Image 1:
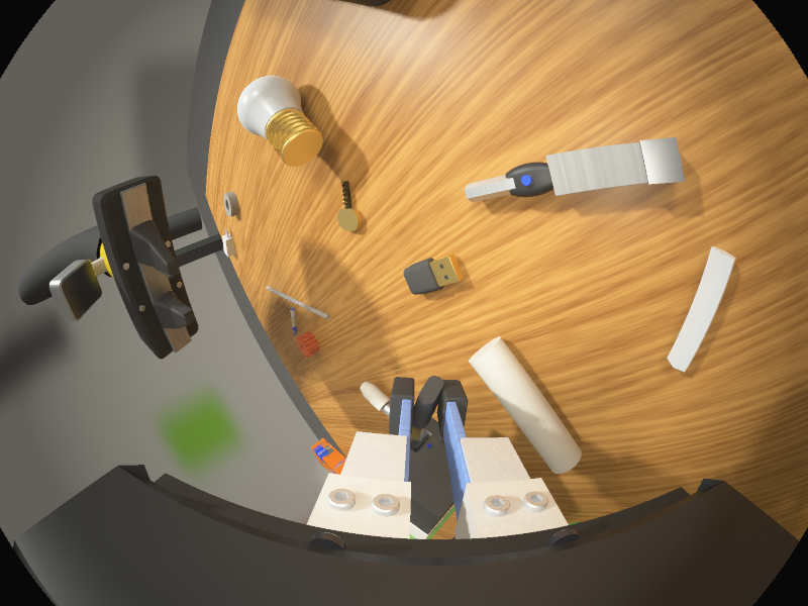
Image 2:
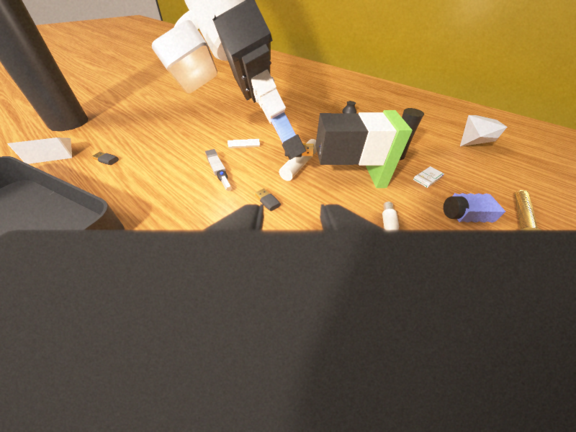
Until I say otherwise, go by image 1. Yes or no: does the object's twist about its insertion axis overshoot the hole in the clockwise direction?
No
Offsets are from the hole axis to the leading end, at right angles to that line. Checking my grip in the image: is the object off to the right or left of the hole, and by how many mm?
Left, 1.7 mm
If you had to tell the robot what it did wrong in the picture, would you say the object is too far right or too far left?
I'd say it's too far left.
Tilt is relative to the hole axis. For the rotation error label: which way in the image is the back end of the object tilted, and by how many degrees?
Right, 4°
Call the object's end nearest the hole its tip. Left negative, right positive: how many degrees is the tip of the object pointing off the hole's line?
-4°
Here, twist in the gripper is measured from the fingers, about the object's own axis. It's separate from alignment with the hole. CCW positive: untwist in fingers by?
+23°
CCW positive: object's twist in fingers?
-23°
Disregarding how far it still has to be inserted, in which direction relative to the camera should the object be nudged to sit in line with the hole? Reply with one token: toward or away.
toward
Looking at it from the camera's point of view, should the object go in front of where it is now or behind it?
front
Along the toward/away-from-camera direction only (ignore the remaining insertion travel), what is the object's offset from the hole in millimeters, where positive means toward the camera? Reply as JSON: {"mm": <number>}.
{"mm": -0.8}
